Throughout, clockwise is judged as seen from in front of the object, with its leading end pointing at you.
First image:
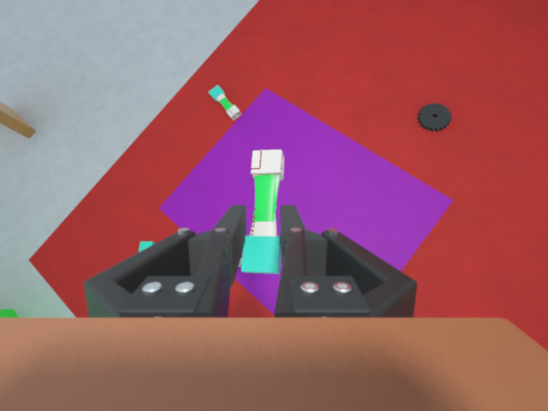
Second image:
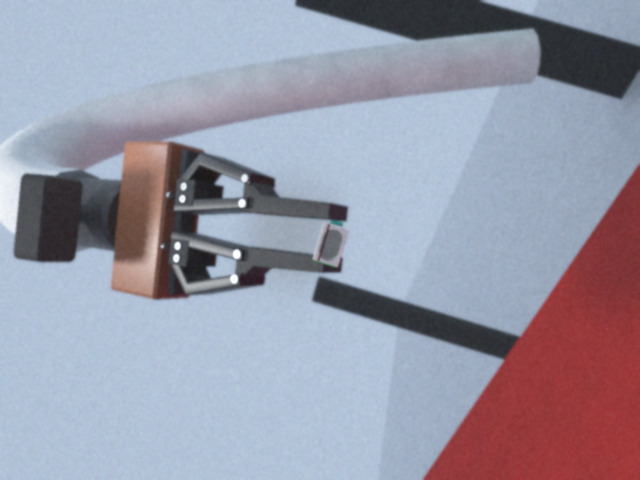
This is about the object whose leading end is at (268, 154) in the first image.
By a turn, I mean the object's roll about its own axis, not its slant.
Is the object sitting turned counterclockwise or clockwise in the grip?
clockwise
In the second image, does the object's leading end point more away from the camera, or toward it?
toward
